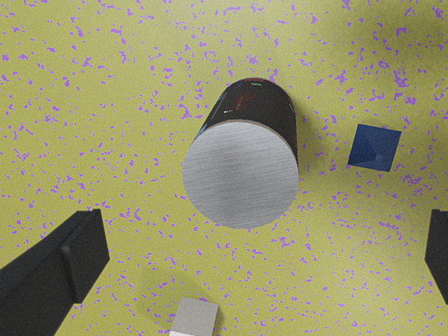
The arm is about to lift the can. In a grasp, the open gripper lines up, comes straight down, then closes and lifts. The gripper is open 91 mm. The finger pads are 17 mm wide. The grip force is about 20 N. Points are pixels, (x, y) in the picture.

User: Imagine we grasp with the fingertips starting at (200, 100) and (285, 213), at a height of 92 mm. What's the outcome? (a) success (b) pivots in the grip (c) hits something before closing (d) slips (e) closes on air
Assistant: a
